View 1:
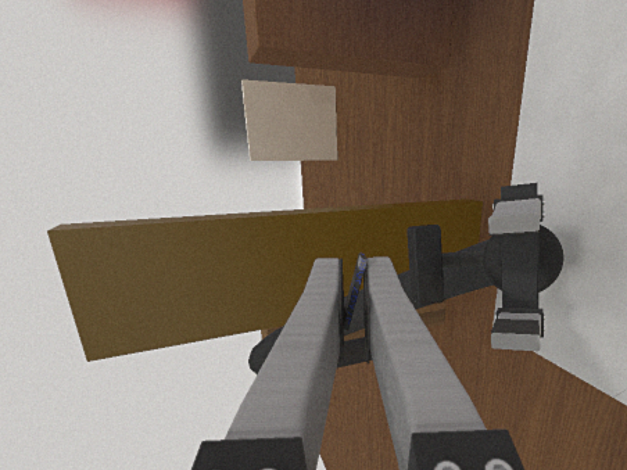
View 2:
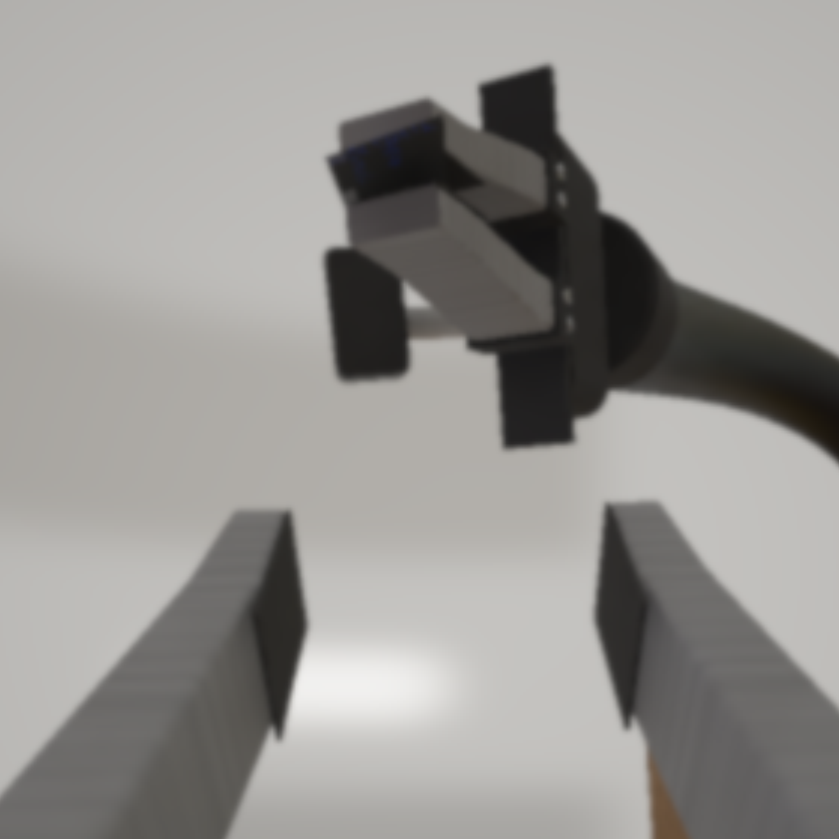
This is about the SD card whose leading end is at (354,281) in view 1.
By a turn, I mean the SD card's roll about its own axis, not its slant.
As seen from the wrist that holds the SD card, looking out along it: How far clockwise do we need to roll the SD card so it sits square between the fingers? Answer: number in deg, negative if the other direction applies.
-16

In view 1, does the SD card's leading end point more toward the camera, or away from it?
Away
